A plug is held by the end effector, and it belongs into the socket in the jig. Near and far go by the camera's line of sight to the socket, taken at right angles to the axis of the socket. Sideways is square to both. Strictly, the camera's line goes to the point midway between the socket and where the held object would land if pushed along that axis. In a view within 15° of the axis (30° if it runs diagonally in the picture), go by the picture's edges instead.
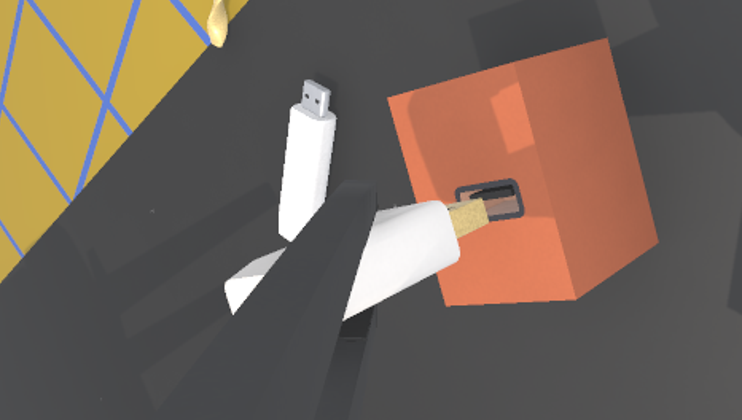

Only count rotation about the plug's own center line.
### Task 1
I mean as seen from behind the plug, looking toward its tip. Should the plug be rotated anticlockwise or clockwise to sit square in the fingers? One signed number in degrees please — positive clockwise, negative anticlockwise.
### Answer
23
